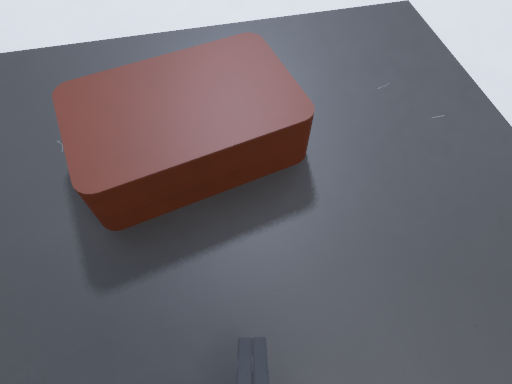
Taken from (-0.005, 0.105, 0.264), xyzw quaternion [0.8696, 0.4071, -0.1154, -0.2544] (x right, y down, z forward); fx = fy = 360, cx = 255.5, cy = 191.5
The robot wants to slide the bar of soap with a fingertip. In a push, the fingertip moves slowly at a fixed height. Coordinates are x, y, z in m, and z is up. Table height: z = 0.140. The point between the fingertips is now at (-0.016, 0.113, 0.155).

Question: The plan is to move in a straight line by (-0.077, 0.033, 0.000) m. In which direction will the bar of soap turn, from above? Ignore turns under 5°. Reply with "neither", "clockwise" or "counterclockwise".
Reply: neither

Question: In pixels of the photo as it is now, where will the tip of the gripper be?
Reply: (191, 138)

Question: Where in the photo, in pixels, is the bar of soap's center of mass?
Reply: (187, 123)

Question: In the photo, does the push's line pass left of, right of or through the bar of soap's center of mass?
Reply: Through it

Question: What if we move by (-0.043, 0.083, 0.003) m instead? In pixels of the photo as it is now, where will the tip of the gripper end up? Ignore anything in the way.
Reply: (344, 124)

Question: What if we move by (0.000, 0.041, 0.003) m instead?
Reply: (353, 268)
